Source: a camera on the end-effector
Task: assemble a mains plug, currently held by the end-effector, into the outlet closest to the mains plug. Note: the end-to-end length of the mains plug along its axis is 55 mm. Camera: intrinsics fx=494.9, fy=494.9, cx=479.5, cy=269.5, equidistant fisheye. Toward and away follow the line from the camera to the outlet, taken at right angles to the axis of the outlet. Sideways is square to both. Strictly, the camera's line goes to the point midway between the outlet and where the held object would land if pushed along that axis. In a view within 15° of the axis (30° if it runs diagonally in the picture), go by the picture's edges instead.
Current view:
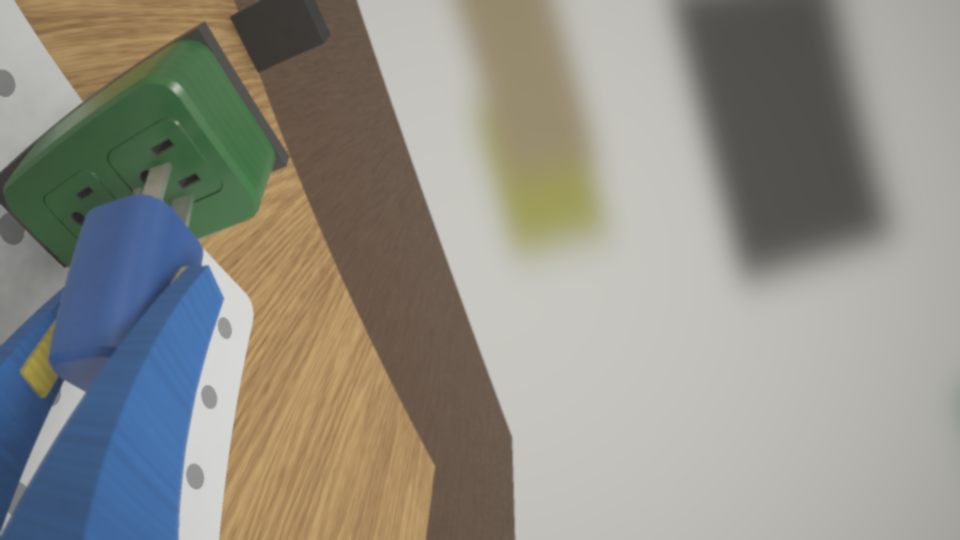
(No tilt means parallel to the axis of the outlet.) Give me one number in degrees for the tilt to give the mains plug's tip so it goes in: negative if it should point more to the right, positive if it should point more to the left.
-10°

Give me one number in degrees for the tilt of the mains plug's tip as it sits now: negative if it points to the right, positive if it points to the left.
+10°

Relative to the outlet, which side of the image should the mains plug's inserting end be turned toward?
Right

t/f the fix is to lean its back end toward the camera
true

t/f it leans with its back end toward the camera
false

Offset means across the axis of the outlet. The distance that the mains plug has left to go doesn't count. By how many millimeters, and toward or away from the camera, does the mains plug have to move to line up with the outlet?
0.6 mm toward the camera.

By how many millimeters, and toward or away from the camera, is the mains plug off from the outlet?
0.6 mm away from the camera.

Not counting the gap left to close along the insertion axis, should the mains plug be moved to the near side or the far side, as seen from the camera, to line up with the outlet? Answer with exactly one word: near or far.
near

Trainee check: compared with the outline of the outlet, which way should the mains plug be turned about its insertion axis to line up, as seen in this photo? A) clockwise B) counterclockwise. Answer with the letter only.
B

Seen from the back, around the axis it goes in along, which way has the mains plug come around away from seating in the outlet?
Clockwise

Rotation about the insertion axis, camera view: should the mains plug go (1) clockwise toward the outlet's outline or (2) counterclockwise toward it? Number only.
2

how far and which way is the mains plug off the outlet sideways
0.9 mm right

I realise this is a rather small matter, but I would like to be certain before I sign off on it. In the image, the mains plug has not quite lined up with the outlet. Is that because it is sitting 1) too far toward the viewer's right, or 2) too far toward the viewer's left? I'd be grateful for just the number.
1
